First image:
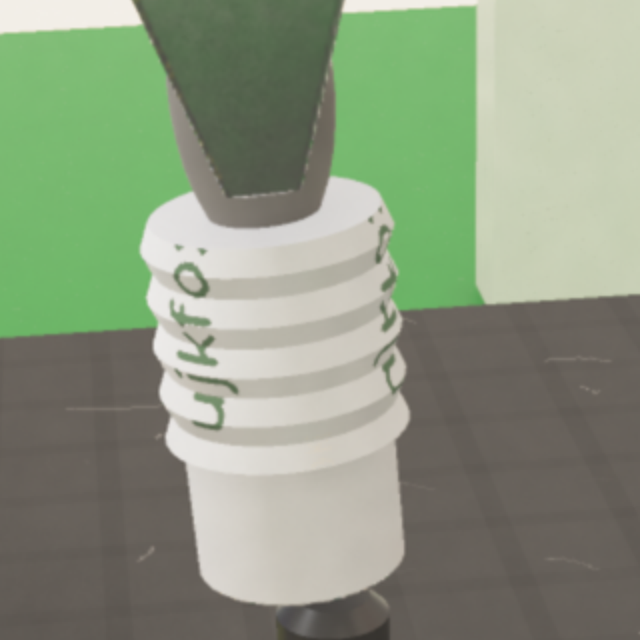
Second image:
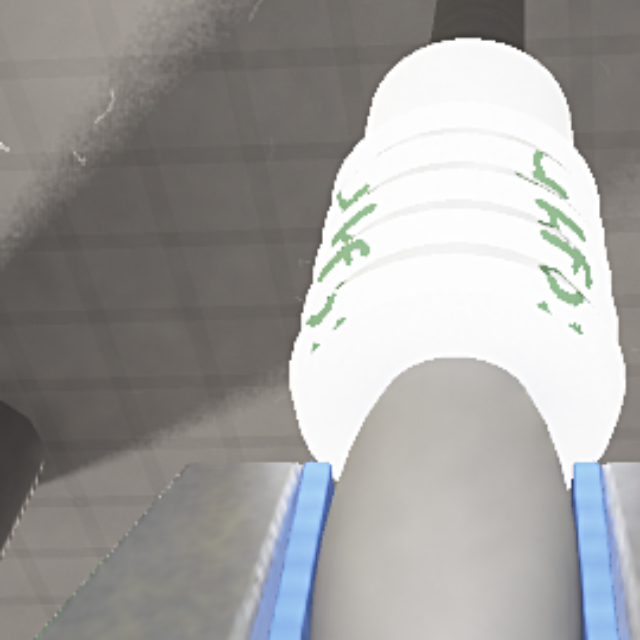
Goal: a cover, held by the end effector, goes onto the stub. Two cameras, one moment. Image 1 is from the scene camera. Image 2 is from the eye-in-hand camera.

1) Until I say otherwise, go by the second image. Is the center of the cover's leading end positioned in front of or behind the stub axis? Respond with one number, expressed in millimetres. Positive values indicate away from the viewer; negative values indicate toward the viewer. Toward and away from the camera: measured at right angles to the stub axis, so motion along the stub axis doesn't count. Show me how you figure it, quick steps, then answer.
The second image: leading end at (470, 126), stub at (471, 125)
The first image: leading end at (302, 559), stub at (332, 594)
Let g be the gap along the axis, d the offset away from the second image's camera, and s the offset to the right in the second image
s ≈ -0.1 mm
In the second image it looks 0.1 mm out along the axis: 0.6 g + 0.8 d = 0.1
In the first image it looks 3.7 mm out along the axis: 0.88 g - 0.02 d + 0.47 s = 3.7
Solving: g = 4.2 mm, d = -3.0 mm
So: -3.0
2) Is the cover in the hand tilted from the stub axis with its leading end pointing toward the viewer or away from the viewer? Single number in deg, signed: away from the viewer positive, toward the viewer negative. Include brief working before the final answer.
Leading end at (470, 126)
50 mm back along its center line: (448, 590)
If it were straight, that would be at (430, 623)
The difference has a component of 32.0 px toward the viewer
At about 9.56 px/mm, that's 32.0 / 9.56 = 3.3 mm
Its rear end leans asin(3.3 / 50) = 4° that way, so its leading end points away from the viewer
So: +4
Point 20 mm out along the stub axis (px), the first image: (327, 417)
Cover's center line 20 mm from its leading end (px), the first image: (282, 378)
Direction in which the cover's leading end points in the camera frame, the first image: [0.10, 0.89, 0.44]
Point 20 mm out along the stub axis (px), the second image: (461, 254)
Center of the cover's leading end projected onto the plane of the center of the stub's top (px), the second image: (471, 103)
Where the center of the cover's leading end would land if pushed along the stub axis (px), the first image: (303, 595)
